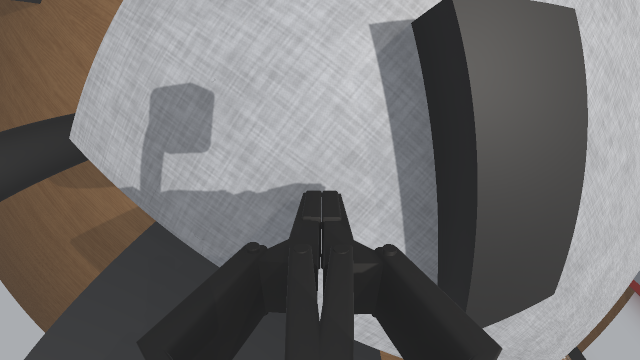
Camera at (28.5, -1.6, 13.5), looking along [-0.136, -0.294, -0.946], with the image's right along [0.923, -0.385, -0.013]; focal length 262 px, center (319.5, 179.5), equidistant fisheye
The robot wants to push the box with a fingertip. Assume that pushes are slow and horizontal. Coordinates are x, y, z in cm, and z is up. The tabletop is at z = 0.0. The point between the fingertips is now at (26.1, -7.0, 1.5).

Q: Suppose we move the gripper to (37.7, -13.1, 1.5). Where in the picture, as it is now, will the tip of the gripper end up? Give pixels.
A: (520, 224)

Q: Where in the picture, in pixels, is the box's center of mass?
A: (512, 177)

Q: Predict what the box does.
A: It slides, and turns counterclockwise by about 40° (seen from above).

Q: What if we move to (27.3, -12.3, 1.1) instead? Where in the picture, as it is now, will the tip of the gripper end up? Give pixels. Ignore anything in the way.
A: (372, 275)

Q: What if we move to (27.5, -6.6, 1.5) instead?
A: (343, 197)
